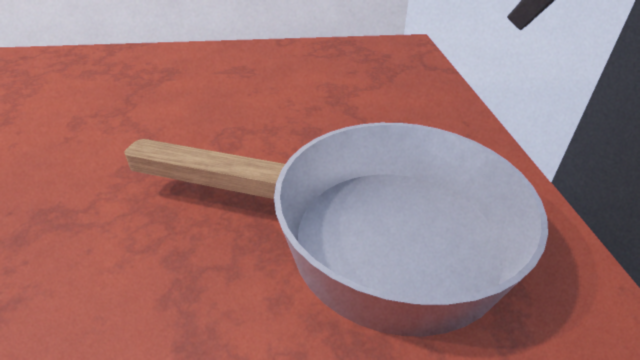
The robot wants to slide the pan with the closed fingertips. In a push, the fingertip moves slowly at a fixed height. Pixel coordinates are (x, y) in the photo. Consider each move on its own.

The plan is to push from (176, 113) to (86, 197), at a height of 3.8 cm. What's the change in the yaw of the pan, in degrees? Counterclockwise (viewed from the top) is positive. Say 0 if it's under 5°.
21

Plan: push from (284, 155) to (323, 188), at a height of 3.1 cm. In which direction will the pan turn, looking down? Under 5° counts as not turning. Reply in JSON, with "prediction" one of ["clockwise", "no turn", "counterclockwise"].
{"prediction": "counterclockwise"}

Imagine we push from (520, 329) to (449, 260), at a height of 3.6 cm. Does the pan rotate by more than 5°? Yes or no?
No
